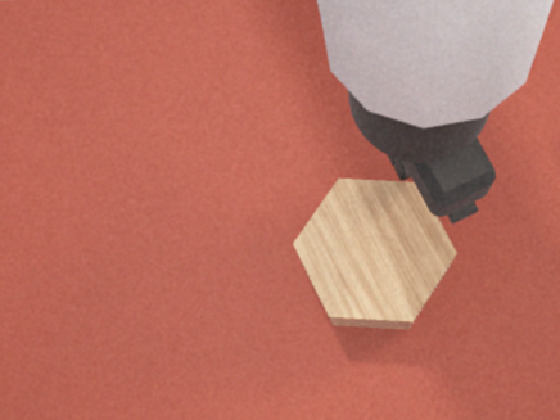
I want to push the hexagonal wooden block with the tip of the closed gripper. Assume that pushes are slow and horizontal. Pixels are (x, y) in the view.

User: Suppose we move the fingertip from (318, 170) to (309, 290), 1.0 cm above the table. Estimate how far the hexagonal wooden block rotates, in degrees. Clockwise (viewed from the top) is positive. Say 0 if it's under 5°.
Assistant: -54
